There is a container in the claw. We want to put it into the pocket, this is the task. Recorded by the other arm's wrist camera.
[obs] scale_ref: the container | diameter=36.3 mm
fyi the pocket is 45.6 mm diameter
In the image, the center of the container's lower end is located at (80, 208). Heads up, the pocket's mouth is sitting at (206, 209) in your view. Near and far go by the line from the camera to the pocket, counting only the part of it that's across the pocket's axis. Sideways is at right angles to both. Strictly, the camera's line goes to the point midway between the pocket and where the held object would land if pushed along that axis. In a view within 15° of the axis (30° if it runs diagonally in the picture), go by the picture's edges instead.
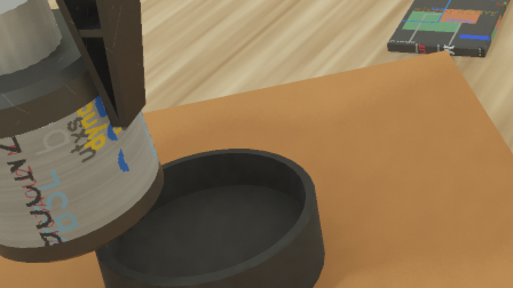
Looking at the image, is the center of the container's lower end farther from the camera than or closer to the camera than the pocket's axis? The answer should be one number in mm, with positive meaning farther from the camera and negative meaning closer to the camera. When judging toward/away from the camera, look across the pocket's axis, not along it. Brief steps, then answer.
Lower end at (80, 208), pocket at (206, 209)
Gap along the axis ≈ 13.3 mm
Pushed straight in, it lands at (94, 256)
Its miss has a component of 12.7 px closer to the camera
Scale that way ≈ 2.61 px/mm
Offset = 12.7 / 2.61 = 4.9 mm
Final answer: -4.9
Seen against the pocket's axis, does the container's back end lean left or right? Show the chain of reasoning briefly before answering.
Lower end at (80, 208)
30 mm back along its center line: (31, 93)
If it were straight, that would be at (45, 88)
The difference has a component of 15.2 px left
At about 5.54 px/mm, that's 15.2 / 5.54 = 2.7 mm
Its back end leans asin(2.7 / 30) = 5° that way, so its lower end points right
Final answer: left
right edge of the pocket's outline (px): (302, 181)
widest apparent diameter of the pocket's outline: 207 px
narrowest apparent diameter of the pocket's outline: 115 px
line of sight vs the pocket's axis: 54°
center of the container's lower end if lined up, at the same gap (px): (196, 162)
